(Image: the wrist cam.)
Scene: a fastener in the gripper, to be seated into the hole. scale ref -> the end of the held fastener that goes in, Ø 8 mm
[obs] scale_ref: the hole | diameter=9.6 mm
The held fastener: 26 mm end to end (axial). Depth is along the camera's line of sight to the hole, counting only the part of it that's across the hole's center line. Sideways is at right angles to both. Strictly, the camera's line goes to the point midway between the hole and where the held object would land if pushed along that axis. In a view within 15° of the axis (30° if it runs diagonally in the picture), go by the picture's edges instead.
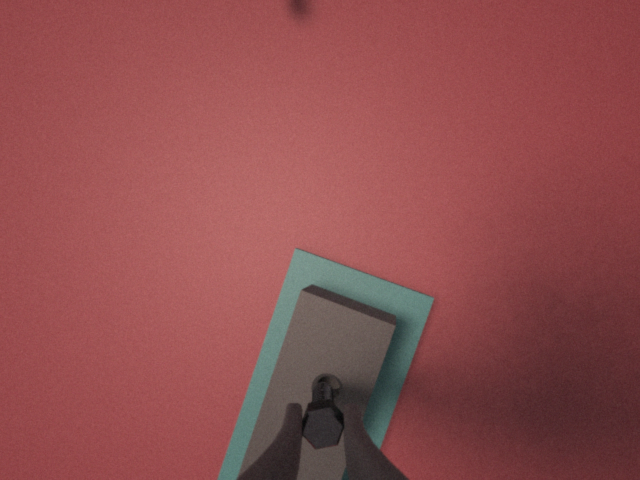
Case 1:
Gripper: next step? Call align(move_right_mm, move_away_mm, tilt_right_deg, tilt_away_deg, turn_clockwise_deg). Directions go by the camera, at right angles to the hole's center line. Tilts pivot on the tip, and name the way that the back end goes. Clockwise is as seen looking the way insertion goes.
align(1.2, 1.2, -11, 0, 0)
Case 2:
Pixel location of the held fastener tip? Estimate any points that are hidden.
[322, 391]
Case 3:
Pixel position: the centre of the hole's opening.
[327, 389]
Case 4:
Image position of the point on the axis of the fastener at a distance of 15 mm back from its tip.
[322, 411]
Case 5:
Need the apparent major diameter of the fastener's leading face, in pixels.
20
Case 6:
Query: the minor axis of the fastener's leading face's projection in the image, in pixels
20
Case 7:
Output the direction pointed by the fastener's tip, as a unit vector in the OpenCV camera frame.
[0.01, -0.07, 1.00]
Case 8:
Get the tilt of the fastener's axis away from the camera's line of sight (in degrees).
25
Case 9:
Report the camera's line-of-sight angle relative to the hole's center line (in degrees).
22
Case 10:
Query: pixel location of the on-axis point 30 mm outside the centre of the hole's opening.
[311, 423]
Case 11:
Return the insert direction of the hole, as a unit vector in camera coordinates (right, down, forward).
[0.18, 0.00, 0.98]
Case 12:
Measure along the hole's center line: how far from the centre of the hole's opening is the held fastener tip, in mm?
6.9 mm
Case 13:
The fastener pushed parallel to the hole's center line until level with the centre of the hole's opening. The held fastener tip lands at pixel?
[325, 385]
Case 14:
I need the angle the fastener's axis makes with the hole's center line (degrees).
11
